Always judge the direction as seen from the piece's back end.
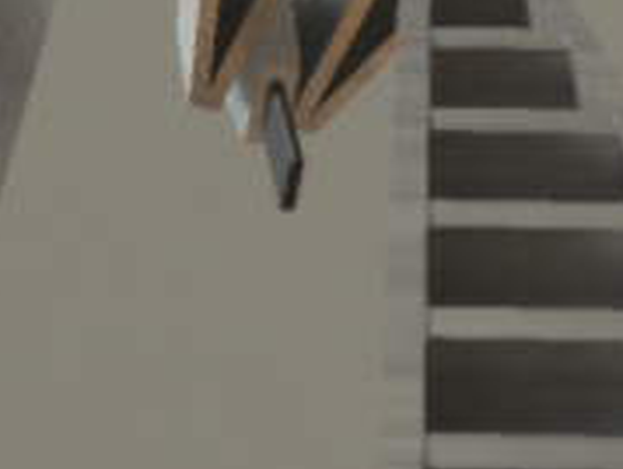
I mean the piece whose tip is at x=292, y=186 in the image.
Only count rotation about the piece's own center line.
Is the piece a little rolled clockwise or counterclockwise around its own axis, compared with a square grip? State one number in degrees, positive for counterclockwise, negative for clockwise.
-12.9
